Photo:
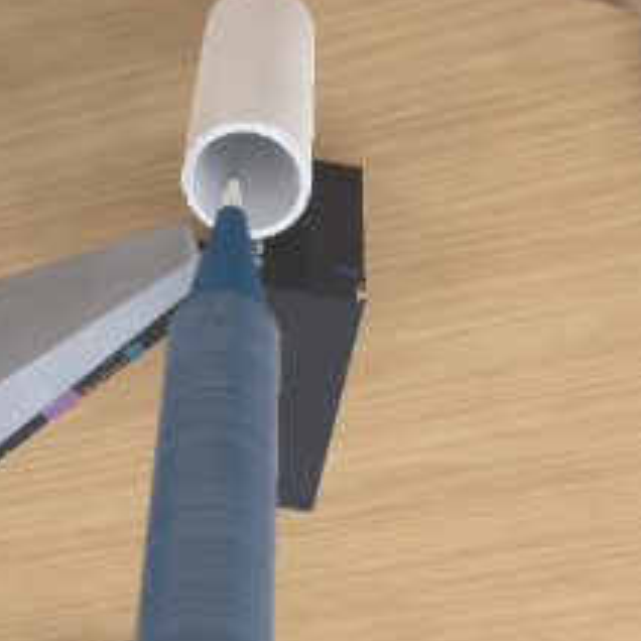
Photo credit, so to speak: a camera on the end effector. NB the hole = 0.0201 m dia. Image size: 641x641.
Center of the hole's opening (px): (246, 183)
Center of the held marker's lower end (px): (233, 183)
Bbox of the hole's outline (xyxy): [191, 131, 300, 231]
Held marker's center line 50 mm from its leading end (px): (222, 366)
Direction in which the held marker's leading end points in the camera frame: [0.00, -0.77, 0.63]
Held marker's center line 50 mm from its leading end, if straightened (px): (215, 353)
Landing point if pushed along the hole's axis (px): (233, 183)
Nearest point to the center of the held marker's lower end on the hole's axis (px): (246, 183)

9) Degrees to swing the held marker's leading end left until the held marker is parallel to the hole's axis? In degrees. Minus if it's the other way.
-1

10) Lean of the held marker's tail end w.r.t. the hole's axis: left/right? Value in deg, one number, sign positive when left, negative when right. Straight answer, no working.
-1

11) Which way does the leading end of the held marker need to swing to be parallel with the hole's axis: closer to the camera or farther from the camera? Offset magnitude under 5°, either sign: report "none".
none

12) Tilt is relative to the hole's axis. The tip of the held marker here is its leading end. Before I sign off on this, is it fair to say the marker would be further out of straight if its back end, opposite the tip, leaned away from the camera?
Yes

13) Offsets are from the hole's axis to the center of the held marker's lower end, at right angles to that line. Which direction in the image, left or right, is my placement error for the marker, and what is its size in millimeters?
Left, 2.3 mm

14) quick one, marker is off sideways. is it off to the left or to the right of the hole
to the left
